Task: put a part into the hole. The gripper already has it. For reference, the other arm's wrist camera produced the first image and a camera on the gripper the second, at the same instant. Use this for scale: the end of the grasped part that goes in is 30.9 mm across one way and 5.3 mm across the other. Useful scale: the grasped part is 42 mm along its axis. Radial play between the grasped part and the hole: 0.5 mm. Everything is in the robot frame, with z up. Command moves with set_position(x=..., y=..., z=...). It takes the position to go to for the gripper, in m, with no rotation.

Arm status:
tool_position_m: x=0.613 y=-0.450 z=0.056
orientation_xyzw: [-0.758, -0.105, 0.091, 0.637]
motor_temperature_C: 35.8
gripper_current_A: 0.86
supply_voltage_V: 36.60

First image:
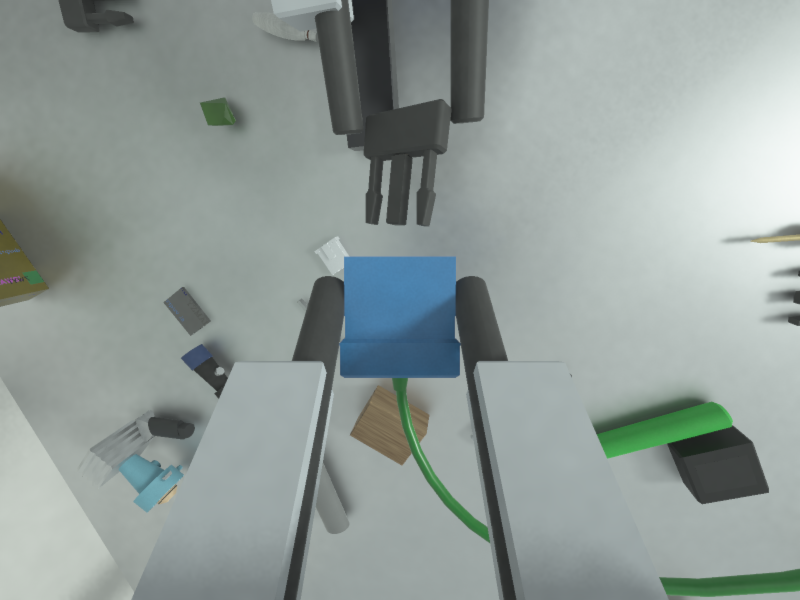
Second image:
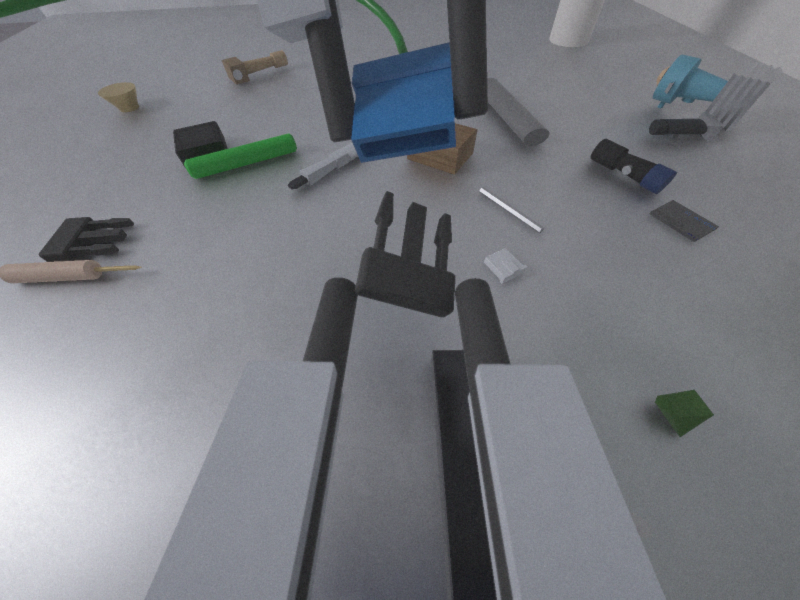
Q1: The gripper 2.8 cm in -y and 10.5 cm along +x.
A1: set_position(x=0.718, y=-0.478, z=0.056)
